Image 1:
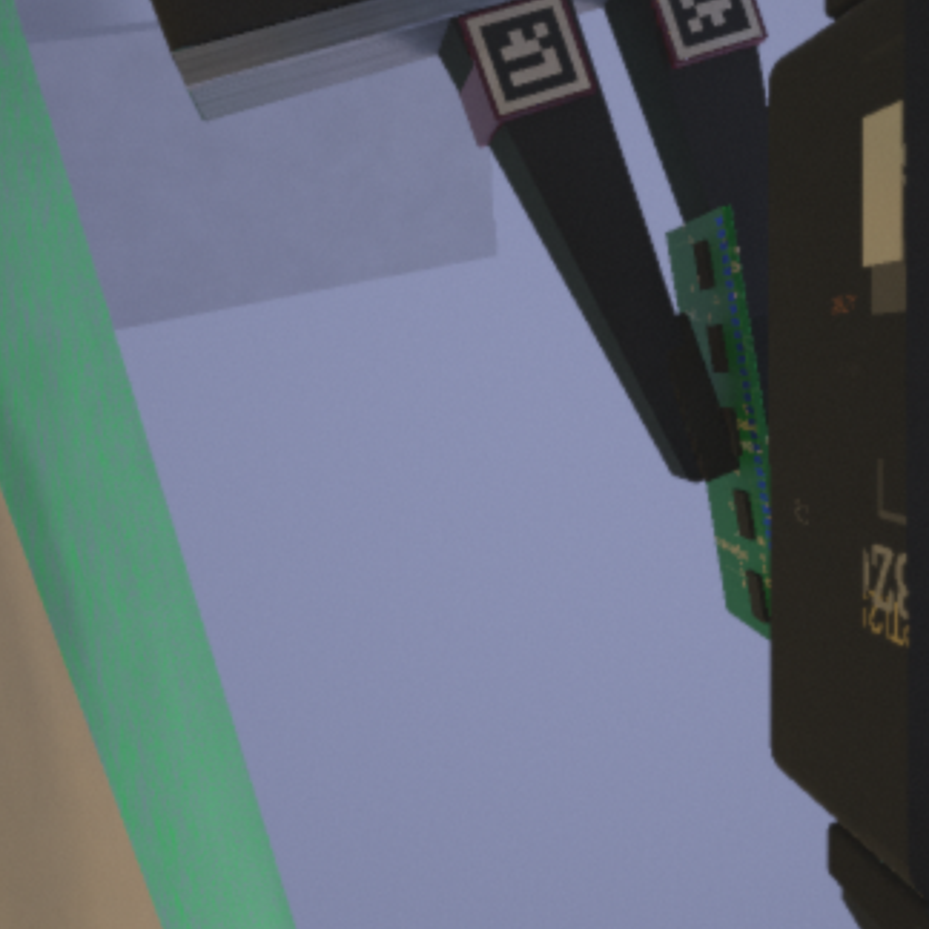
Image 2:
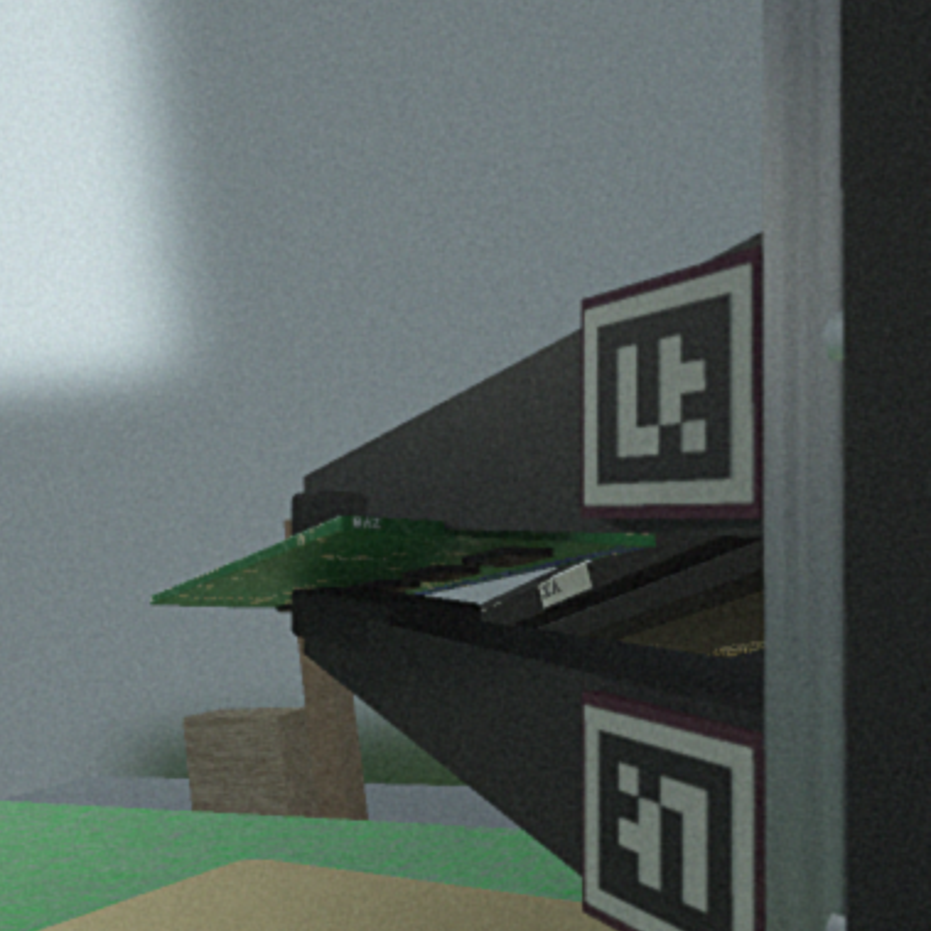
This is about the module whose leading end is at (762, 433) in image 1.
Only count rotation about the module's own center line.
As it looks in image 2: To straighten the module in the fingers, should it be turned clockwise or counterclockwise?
clockwise
